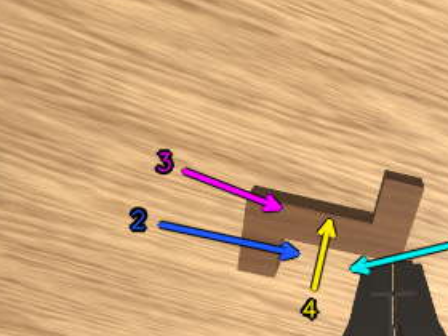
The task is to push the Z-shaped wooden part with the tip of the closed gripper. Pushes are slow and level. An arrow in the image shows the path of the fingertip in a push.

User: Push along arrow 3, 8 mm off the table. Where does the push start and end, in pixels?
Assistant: From (184, 171) to (278, 207)

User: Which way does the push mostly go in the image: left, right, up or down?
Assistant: right

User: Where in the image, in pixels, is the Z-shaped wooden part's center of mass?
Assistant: (328, 225)

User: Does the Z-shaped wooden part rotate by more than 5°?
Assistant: No
